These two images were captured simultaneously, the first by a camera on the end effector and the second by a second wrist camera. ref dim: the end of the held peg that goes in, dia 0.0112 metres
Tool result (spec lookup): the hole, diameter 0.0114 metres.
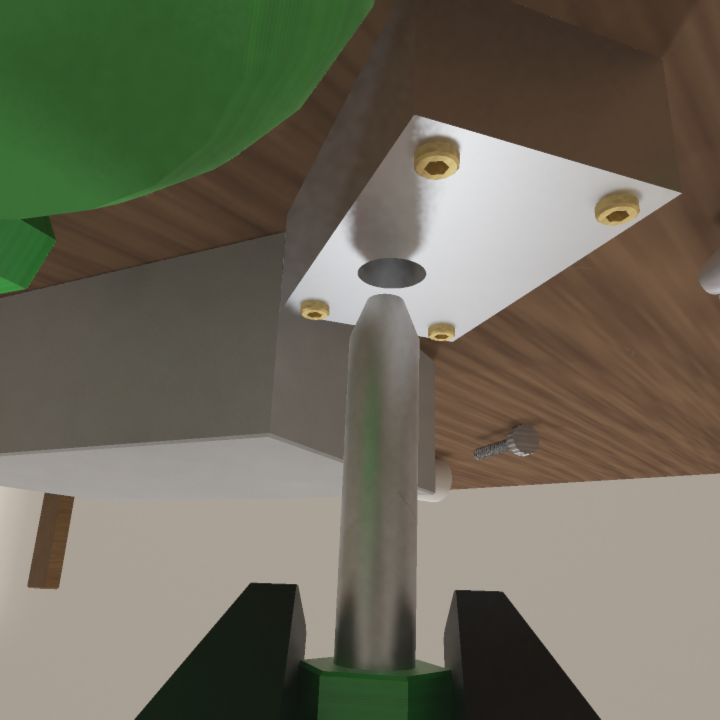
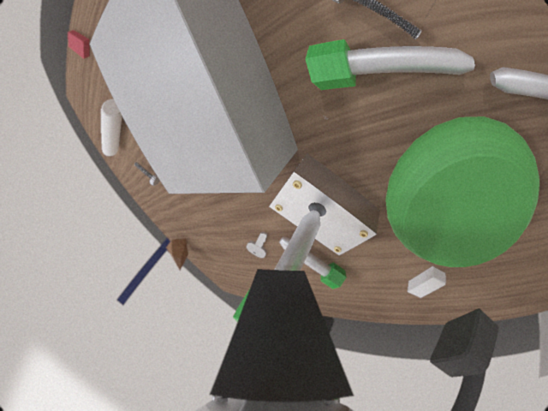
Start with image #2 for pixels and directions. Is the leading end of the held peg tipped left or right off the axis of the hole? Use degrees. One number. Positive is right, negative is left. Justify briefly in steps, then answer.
Leading end at [314, 214]
30 mm back along its center line: [294, 255]
If it were straight, that would be at [294, 256]
The difference has a component of 0.0 px left
At about 2.04 px/mm, that's 0.0 / 2.04 = 0.0 mm
Its back end leans asin(0.0 / 30) = 0° that way
Answer: 0
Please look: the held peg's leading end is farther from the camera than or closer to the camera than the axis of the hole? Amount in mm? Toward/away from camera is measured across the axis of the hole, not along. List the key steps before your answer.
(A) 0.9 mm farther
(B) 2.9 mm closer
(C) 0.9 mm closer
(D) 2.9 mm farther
Image #2: leading end at [314, 214], hole at [317, 209]
Image #1: leading end at [385, 301], hole at [391, 274]
Let g be the gap along the axis, d the offset away from image #2's camera, and s the offset to the right in image #2
s ≈ -0.1 mm
In image #2 it looks 3.0 mm out along the axis: 0.73 g + 0.68 d = 3.0
In image #1 it looks -0.9 mm across the axis (right is positive): 0.99 d + 0.12 s = -0.9
Solving: g = 4.9 mm, d = -0.9 mm
Answer: C
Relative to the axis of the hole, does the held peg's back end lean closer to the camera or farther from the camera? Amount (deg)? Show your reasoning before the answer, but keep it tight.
Leading end at [314, 214]
30 mm back along its center line: [294, 255]
If it were straight, that would be at [294, 256]
The difference has a component of 0.2 px closer to the camera
At about 0.99 px/mm, that's 0.2 / 0.99 = 0.2 mm
Its back end leans asin(0.2 / 30) = 0° that way
Answer: 0 degrees
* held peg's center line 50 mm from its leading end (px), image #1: [375, 634]
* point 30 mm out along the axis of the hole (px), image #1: [388, 454]
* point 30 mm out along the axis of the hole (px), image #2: [298, 249]
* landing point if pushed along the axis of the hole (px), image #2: [317, 208]
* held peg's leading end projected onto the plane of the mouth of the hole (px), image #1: [386, 274]
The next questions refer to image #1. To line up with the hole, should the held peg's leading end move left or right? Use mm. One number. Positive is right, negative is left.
+0.9
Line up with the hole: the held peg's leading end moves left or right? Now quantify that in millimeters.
right, 0.9 mm
